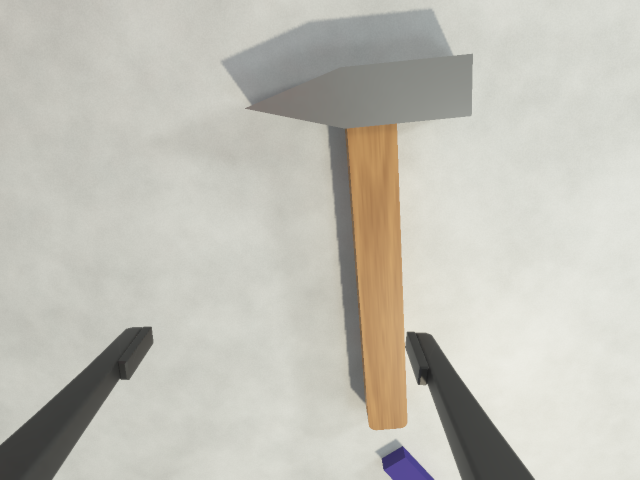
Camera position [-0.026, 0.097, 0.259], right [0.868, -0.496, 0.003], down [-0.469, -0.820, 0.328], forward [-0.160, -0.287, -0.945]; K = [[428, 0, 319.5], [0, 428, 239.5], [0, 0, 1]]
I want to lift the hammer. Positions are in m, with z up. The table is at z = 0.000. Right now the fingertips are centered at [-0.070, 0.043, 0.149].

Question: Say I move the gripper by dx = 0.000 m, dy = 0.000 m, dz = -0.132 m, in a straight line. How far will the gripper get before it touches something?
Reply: About 0.126 m

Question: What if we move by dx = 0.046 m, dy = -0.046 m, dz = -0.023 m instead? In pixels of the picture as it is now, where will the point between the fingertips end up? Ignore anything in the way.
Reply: [459, 342]

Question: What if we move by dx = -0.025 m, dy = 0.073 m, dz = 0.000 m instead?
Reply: [49, 167]

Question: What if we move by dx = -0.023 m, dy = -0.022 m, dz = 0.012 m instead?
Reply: [248, 448]

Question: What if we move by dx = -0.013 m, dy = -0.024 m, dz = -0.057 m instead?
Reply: [293, 320]

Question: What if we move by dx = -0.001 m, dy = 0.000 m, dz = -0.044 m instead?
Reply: [288, 277]

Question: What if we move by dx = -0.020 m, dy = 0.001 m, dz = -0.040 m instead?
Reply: [245, 302]

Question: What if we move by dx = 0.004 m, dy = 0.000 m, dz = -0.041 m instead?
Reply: [297, 274]
